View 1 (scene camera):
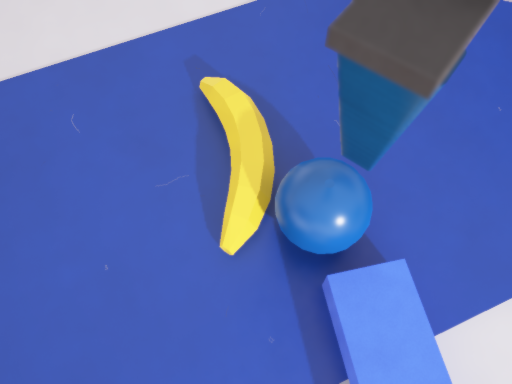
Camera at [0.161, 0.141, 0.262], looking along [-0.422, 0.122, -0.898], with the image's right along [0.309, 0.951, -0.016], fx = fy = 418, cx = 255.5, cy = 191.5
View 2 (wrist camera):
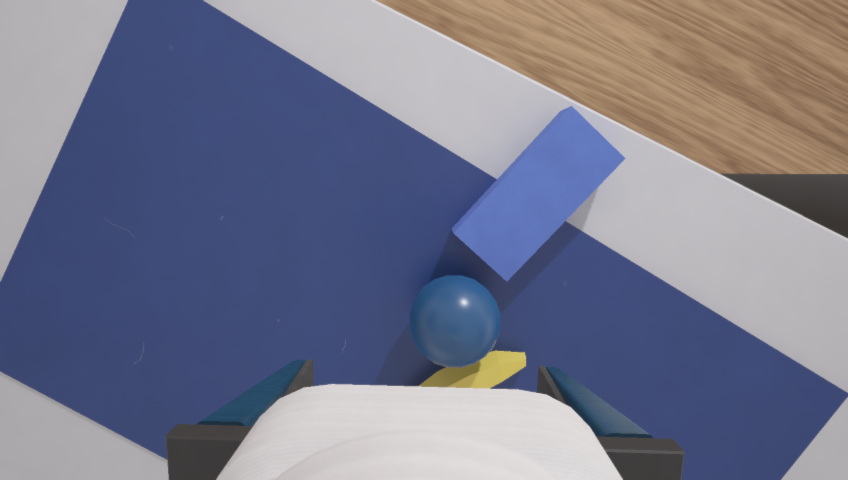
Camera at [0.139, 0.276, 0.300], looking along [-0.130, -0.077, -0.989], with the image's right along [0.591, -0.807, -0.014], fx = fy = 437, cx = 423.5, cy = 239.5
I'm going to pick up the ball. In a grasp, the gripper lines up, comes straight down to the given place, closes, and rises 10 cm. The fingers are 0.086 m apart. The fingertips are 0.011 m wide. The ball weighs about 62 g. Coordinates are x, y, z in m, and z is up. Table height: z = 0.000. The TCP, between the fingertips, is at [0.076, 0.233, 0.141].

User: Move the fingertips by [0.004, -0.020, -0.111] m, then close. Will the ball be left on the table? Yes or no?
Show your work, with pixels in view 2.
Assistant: Open fingertips: [388, 308] and [523, 311]
Their height above the table: 0.031 m
Way in: clear.
The fingers overlap it by 0.028 m from their tips.
Width at the pads: 0.057 m
Once gripped, the pads press on it about 10° from head-on.
Weight: about 62 g
Center of mass: [454, 320], 0.008 m horizontally from the middle of where it's gripped
The pads can hold that.
Answer: No
